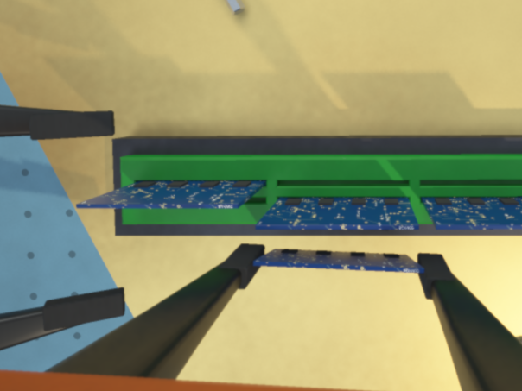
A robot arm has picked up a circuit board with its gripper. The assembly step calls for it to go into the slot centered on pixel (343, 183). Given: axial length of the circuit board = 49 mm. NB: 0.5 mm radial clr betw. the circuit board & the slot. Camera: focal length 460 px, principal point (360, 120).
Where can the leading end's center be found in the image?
(340, 253)
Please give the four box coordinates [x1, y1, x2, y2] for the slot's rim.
[277, 180, 409, 186]
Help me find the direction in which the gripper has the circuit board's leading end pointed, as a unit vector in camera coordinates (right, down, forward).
[-0.03, 0.19, 0.98]
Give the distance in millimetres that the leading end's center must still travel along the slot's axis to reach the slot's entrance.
Can't tell exactly from nearly end-on: probably 0 to 20 mm. A side view would help.
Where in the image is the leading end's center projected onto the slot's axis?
(342, 184)
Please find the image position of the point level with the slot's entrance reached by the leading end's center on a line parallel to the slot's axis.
(341, 250)
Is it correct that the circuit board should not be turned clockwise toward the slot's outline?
Yes
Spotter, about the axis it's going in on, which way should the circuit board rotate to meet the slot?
Counterclockwise
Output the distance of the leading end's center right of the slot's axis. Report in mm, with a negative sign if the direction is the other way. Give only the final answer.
-0.9
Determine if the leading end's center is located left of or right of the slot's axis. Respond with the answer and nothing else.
left
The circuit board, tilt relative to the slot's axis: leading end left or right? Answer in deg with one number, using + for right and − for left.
-3
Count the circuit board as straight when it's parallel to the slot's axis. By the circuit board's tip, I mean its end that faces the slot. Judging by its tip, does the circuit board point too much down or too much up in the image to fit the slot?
down
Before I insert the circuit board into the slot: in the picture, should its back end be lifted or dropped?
Dropped
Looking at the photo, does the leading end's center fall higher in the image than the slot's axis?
no
